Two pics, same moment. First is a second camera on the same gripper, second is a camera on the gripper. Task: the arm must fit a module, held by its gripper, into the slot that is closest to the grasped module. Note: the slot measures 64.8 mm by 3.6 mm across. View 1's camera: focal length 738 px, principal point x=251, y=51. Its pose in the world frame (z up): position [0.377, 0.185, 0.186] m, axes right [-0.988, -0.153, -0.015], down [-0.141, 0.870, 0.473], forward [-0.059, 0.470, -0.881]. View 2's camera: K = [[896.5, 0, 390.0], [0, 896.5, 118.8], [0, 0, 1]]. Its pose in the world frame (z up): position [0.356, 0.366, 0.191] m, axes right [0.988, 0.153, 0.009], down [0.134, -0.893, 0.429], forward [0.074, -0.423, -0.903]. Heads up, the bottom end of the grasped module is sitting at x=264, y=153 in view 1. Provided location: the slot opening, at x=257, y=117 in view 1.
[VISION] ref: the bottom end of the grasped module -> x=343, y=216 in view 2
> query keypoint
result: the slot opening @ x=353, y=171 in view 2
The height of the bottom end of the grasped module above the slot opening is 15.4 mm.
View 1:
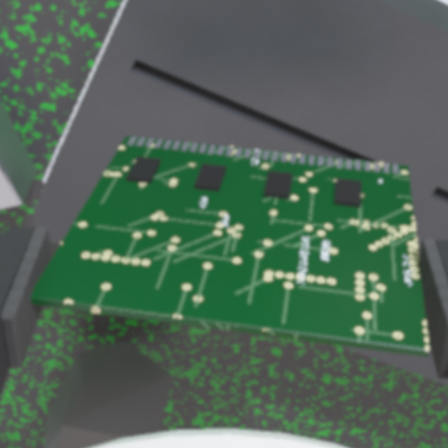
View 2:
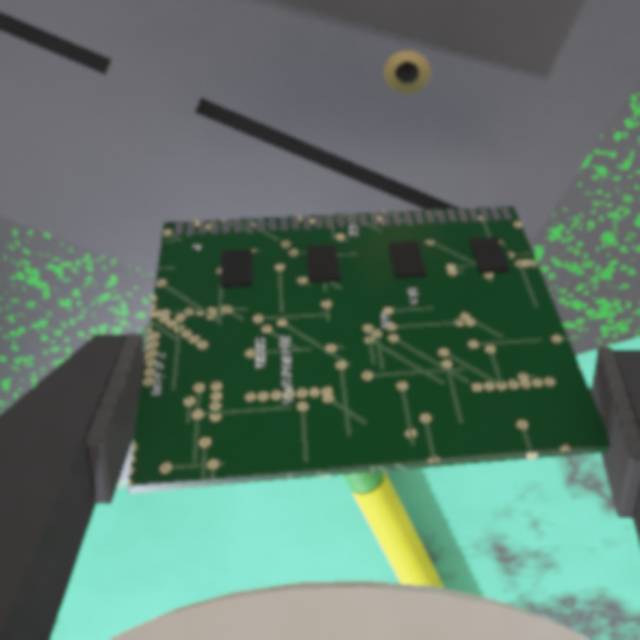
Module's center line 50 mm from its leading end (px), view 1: x=226, y=310

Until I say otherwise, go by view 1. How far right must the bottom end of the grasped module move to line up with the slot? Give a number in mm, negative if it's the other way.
-1.5

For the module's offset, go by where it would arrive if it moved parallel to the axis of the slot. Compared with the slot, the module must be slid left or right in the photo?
Left
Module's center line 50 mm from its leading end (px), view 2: x=375, y=446
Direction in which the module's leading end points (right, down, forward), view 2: [-0.13, -0.51, 0.85]
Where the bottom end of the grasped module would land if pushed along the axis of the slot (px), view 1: x=264, y=114
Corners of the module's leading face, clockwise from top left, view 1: x=131, y=135, x=403, y=164, x=402, y=171, x=131, y=141

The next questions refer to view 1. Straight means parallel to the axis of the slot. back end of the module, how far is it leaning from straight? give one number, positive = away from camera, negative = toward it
-6°

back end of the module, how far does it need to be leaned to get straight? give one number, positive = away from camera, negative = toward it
+6°
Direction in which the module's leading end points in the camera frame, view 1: [0.14, -0.38, 0.92]

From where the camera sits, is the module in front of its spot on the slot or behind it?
in front

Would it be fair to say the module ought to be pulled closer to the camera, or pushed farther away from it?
pushed

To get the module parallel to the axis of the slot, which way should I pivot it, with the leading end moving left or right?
Left

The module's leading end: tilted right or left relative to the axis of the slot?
Right
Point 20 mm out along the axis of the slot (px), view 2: x=350, y=226
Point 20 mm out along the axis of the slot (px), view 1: x=257, y=168

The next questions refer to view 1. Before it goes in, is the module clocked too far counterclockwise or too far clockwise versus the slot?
counterclockwise

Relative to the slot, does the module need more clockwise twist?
Yes.
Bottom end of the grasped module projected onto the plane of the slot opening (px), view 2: x=346, y=175
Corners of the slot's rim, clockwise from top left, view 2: x=200, y=97, x=503, y=226, x=495, y=239, x=194, y=112
